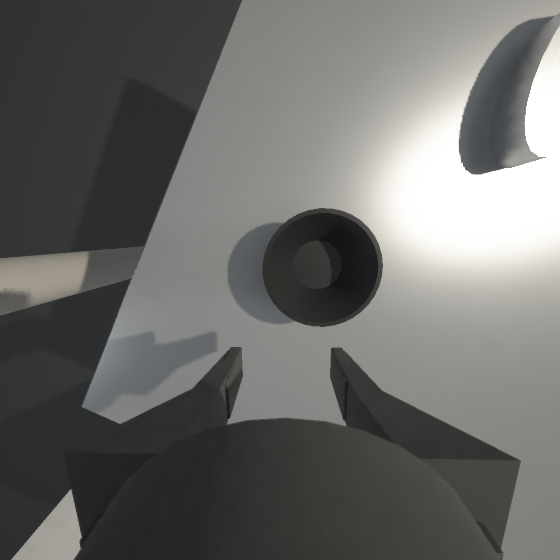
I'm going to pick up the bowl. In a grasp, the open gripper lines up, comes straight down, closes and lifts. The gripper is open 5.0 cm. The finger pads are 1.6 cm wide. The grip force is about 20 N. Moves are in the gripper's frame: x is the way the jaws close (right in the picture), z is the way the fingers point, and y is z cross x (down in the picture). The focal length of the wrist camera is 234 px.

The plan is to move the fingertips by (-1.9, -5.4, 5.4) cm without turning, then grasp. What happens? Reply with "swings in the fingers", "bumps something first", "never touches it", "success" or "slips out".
never touches it
